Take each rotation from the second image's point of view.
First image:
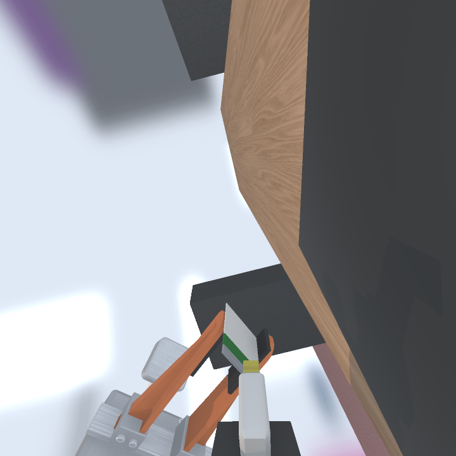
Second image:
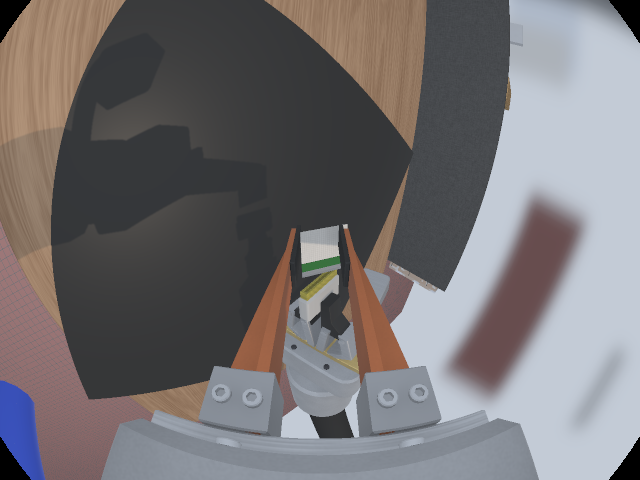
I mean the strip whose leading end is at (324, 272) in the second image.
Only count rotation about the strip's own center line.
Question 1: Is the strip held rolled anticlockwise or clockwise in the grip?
anticlockwise
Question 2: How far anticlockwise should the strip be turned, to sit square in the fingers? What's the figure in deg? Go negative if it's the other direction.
-22
